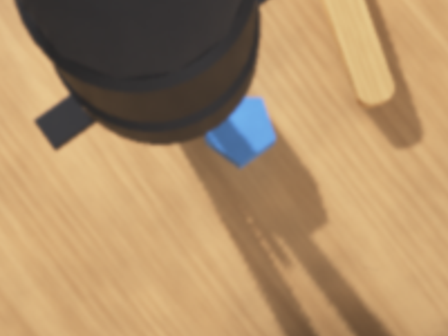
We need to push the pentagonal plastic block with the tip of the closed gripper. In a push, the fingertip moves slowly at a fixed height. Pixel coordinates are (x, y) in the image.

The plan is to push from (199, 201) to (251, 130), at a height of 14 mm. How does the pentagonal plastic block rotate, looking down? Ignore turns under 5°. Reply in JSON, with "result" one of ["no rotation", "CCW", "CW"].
{"result": "CCW"}
